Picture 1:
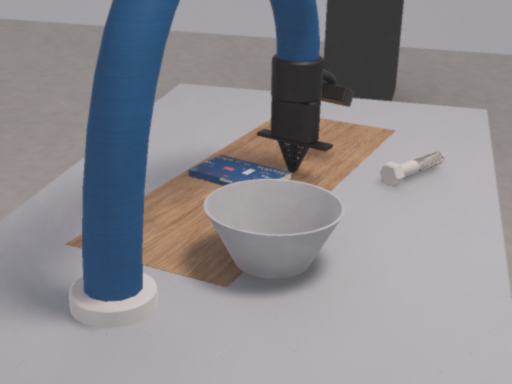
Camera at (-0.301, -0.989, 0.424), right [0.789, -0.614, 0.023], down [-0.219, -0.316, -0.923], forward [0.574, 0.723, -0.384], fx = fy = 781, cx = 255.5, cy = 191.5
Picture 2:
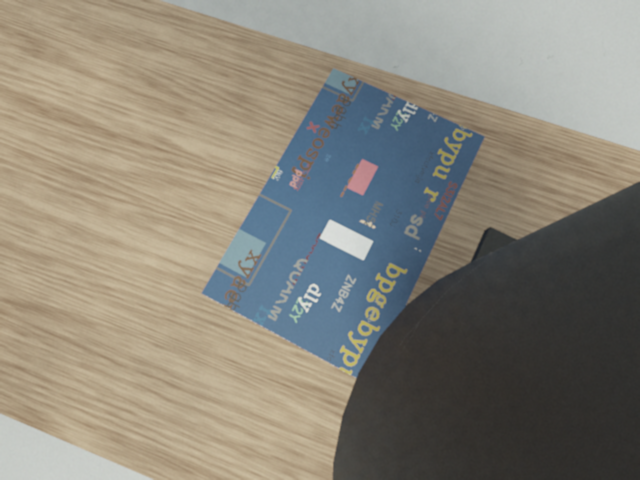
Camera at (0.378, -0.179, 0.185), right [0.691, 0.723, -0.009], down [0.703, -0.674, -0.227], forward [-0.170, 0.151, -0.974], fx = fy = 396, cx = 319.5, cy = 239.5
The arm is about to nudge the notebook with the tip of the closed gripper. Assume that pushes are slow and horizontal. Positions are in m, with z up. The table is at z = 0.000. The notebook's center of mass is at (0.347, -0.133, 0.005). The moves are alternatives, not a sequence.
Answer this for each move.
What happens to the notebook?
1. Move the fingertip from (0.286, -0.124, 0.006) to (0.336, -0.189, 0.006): It slides, and turns counterclockwise by about 10° (seen from above).
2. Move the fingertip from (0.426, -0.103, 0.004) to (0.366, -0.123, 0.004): It slides along with almost no turn.
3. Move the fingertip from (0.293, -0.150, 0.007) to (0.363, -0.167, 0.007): It slides, and turns counterclockwise by about 35° (seen from above).
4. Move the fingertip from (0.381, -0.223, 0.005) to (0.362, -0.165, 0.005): It slides along with almost no turn.
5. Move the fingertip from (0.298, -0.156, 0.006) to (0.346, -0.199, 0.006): It slides, and turns counterclockwise by about 15° (seen from above).
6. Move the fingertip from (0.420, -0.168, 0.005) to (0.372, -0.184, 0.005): It slides, and turns clockwise by about 20° (seen from above).
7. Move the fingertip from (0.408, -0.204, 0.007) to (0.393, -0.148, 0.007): It slides, and turns counterclockwise by about 15° (seen from above).
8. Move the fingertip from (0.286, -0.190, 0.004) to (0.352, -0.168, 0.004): It slides, and turns counterclockwise by about 20° (seen from above).
